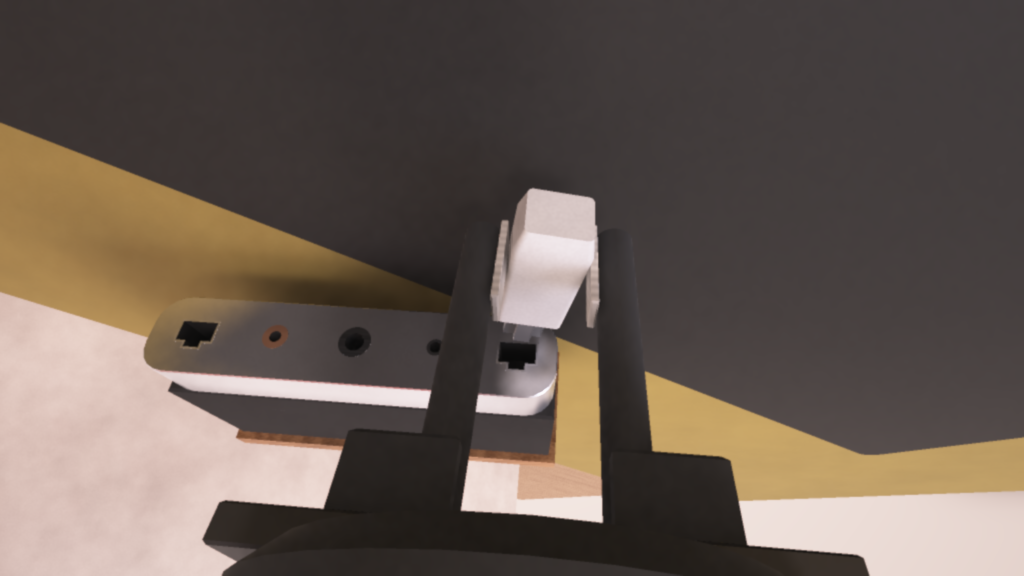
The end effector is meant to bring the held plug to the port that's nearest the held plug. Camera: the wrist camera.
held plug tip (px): [522, 325]
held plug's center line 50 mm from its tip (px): [554, 232]
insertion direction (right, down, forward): [0.01, 0.51, 0.86]
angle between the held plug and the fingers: 79.8°
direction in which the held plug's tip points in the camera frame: [-0.14, 0.49, 0.86]
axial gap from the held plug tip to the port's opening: 5 mm
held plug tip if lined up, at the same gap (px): [517, 345]
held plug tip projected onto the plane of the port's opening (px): [522, 333]
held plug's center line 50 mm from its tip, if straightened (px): [520, 228]
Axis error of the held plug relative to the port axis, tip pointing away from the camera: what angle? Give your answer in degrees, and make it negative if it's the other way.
1.2
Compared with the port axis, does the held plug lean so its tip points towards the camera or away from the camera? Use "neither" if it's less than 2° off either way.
neither
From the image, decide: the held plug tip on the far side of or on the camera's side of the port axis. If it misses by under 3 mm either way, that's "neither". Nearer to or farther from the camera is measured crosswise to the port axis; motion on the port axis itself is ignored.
far side
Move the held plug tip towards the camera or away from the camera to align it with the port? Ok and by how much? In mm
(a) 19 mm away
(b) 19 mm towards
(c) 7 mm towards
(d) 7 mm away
c
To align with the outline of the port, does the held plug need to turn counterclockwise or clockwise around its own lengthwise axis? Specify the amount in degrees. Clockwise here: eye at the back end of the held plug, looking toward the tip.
0.0°
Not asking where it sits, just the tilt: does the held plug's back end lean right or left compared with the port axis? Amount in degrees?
right, 9.0°
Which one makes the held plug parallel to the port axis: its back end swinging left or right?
left
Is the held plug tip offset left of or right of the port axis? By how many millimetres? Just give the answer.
right, 2 mm
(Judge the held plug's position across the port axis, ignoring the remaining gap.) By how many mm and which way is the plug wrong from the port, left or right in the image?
2 mm right
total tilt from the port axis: 9.0°
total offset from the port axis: 7 mm
